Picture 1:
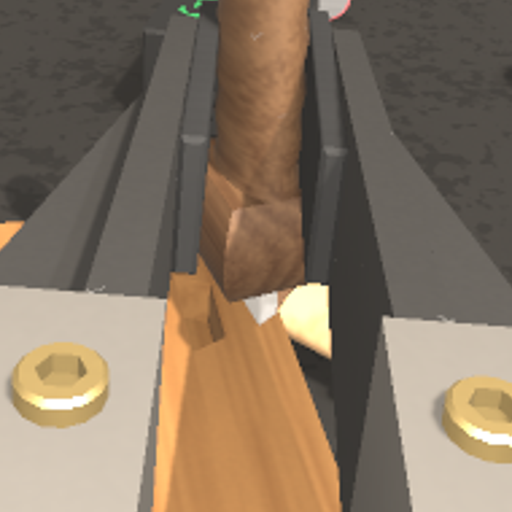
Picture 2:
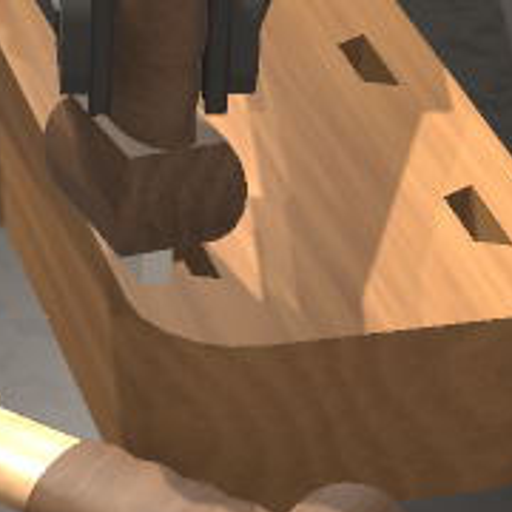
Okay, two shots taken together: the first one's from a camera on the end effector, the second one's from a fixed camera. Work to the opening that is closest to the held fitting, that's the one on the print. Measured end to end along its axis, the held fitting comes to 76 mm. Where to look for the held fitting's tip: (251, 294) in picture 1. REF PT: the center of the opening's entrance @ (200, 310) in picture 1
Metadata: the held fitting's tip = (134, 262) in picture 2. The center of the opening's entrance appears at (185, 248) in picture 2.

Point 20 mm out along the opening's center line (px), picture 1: (209, 165)
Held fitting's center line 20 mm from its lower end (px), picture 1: (256, 152)
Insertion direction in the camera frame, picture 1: [-0.07, 0.92, 0.39]
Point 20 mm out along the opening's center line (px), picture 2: (197, 90)
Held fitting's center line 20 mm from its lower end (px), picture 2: (150, 102)
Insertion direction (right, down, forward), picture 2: [0.01, 0.77, 0.64]
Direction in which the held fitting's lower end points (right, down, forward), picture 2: [-0.02, 0.78, 0.63]
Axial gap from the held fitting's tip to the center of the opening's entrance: 0.2 mm
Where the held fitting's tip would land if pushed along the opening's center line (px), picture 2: (134, 264)
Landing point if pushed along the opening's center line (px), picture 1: (250, 295)
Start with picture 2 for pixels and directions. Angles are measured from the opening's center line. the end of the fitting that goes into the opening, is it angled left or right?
left
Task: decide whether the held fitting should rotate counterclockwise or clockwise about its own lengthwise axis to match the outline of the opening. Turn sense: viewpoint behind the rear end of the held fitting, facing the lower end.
Clockwise
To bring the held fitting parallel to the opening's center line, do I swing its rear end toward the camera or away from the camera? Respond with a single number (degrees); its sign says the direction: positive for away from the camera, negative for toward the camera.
-1
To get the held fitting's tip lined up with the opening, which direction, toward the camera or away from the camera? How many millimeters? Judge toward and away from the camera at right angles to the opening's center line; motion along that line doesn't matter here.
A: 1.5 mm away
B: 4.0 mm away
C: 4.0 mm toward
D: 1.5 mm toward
B
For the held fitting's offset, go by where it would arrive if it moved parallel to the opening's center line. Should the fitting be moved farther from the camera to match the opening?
Yes
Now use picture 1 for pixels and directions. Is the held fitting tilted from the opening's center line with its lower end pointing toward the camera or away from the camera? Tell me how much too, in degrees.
1° away
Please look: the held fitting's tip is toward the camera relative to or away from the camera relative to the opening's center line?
Away
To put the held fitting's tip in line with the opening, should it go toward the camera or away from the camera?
Toward
